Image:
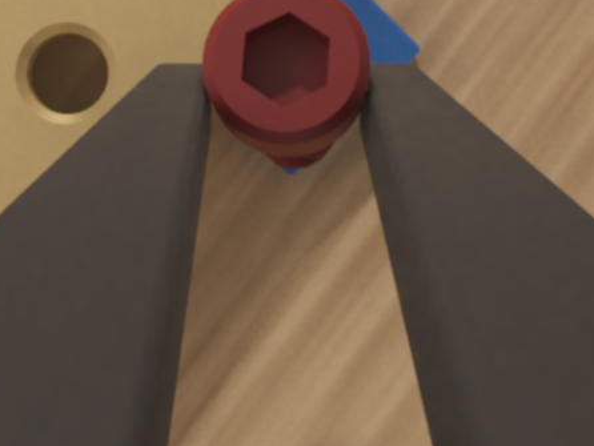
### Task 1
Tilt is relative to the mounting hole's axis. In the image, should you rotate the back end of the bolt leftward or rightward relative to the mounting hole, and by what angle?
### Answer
Rightward, 1.8°
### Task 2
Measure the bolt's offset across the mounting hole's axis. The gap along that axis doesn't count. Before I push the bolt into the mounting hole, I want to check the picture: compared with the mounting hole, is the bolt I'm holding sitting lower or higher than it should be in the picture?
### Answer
lower
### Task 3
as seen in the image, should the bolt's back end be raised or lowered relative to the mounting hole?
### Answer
it should be lowered.
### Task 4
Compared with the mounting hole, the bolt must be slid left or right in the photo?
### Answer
Left
